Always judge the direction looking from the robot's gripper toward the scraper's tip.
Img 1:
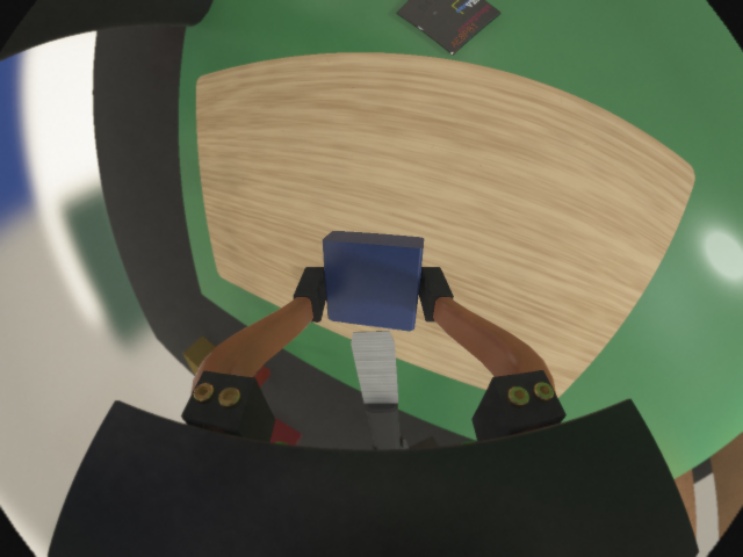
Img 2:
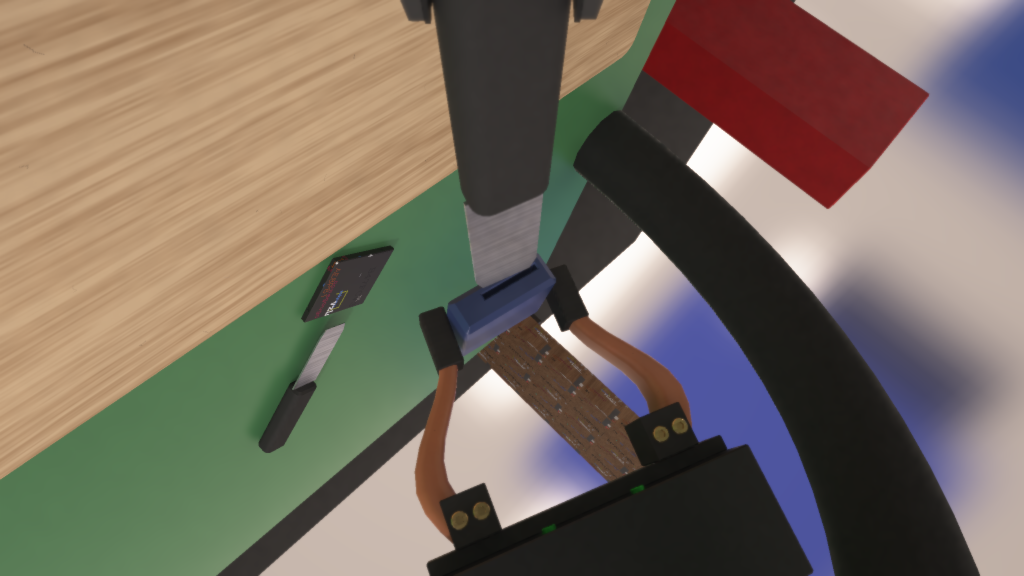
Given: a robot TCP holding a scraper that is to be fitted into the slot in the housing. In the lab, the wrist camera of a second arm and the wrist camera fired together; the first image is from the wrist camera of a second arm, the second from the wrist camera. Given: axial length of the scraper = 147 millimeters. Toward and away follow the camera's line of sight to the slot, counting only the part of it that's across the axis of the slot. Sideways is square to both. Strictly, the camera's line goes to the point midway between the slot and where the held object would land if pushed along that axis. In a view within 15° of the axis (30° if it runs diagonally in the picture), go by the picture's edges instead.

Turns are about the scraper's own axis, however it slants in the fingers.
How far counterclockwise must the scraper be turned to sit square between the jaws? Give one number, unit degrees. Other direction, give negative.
-25
